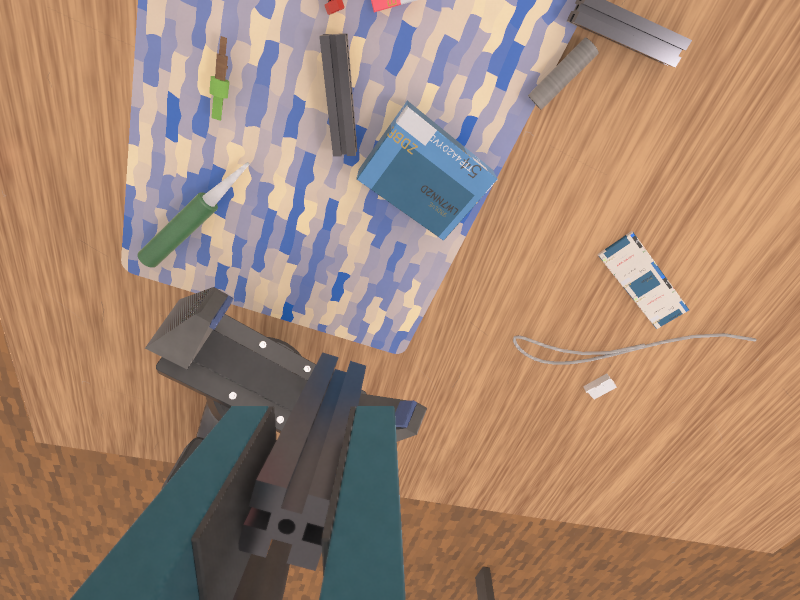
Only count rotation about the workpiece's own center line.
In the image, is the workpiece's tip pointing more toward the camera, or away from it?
away
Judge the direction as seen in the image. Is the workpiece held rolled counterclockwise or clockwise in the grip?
clockwise
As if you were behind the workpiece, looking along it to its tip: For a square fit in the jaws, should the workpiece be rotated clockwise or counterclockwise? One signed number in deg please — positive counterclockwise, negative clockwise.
18
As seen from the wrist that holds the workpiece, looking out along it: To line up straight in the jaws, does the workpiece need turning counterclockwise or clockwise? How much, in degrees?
18° counterclockwise
